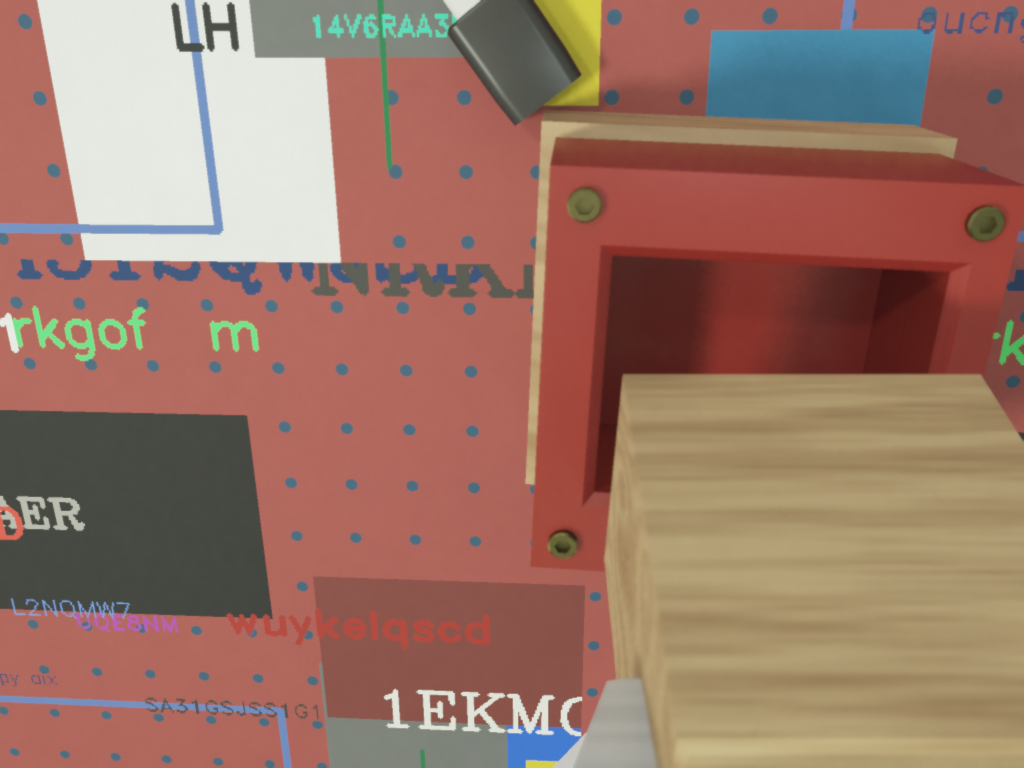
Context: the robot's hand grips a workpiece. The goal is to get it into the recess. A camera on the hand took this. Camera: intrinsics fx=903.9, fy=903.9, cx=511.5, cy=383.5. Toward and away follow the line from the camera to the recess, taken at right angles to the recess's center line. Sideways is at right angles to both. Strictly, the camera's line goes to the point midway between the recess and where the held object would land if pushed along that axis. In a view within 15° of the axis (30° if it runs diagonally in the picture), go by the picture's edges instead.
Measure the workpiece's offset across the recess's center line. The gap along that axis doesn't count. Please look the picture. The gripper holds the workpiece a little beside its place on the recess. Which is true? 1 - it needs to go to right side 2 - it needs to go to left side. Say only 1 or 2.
1

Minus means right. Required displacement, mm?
-4 mm

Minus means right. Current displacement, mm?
4 mm

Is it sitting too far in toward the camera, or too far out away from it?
Too far out away from it

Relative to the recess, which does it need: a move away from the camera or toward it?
toward

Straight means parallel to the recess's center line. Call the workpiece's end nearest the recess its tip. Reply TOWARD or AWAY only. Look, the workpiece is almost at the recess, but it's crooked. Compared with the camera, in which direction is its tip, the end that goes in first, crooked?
TOWARD

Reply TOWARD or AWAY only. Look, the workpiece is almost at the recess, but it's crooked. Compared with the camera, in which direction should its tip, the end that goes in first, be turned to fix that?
AWAY
